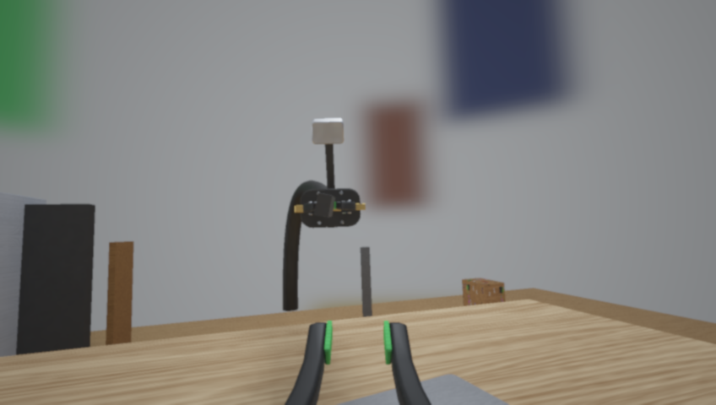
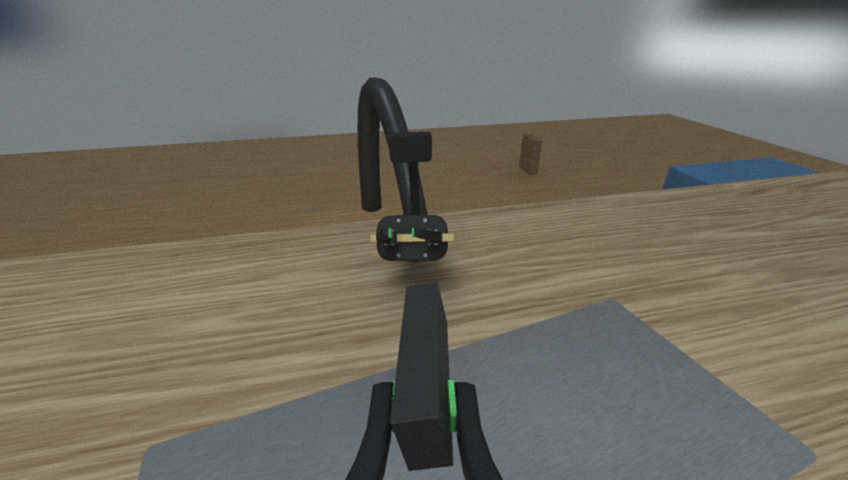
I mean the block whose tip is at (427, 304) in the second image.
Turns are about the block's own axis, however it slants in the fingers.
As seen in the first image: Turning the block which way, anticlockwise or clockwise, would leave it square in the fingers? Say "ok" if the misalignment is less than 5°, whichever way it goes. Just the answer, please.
anticlockwise
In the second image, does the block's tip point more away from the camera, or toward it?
away
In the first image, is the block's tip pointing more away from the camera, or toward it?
toward
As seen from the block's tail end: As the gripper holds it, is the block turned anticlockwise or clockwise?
anticlockwise
